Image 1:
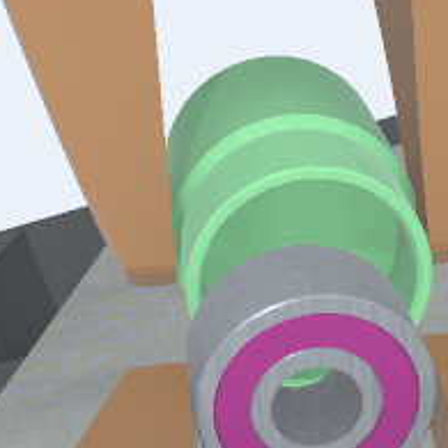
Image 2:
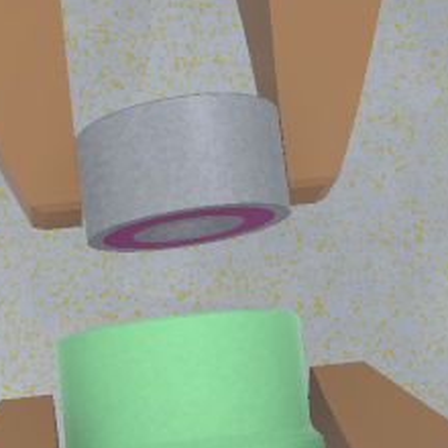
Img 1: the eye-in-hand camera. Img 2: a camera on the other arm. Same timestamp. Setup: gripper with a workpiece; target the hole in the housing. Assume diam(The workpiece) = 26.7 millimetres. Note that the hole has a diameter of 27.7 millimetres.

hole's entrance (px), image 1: (310, 287)
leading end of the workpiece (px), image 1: (298, 350)
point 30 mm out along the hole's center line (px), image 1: (348, 410)
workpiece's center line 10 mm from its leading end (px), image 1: (312, 392)
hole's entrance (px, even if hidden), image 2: (175, 329)
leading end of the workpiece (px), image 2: (188, 229)
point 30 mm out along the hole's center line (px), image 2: (150, 98)
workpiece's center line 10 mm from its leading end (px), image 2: (178, 153)
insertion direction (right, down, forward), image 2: [0.11, 0.99, 0.01]
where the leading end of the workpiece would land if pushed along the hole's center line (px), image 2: (198, 327)
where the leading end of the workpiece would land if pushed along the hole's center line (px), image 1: (285, 301)
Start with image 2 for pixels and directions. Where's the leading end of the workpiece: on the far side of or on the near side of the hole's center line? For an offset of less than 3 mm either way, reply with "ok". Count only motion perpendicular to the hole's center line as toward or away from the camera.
ok
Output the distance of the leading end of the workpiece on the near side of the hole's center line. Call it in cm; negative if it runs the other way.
-0.20
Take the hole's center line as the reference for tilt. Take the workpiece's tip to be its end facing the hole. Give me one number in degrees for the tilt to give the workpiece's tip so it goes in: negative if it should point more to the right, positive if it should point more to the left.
+2°
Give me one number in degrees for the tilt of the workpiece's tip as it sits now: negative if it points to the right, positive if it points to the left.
-2°
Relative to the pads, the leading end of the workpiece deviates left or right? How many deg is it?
right, 2°
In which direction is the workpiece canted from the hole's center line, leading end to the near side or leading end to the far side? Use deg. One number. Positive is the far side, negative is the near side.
+1
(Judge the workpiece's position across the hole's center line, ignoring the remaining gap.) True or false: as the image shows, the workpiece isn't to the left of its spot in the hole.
True
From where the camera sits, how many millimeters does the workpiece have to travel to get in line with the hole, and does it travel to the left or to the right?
3.0 mm, to the left
